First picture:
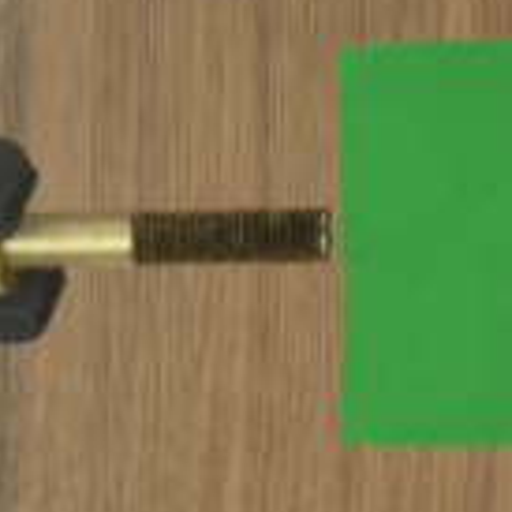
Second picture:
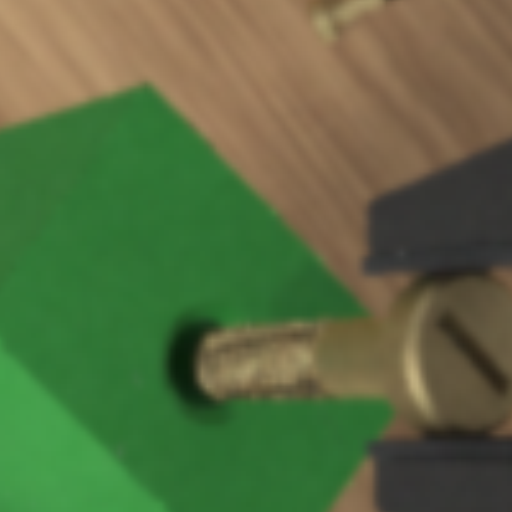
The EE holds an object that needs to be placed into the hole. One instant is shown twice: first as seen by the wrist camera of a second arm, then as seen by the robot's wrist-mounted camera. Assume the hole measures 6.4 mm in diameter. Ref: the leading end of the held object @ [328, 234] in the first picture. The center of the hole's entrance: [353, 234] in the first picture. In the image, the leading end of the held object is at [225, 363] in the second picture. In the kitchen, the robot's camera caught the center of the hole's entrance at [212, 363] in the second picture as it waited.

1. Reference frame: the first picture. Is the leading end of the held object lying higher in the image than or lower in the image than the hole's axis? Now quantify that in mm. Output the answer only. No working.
0.0 mm
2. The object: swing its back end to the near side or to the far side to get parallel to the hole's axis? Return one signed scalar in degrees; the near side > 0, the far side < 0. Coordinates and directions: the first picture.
0
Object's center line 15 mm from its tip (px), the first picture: [158, 238]
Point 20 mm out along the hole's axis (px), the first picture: [126, 238]
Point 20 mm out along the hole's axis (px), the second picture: [352, 358]
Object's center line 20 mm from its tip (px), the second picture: [369, 357]
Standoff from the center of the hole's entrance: 2.1 mm
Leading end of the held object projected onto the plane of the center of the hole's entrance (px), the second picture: [212, 363]
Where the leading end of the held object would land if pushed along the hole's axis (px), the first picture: [353, 234]
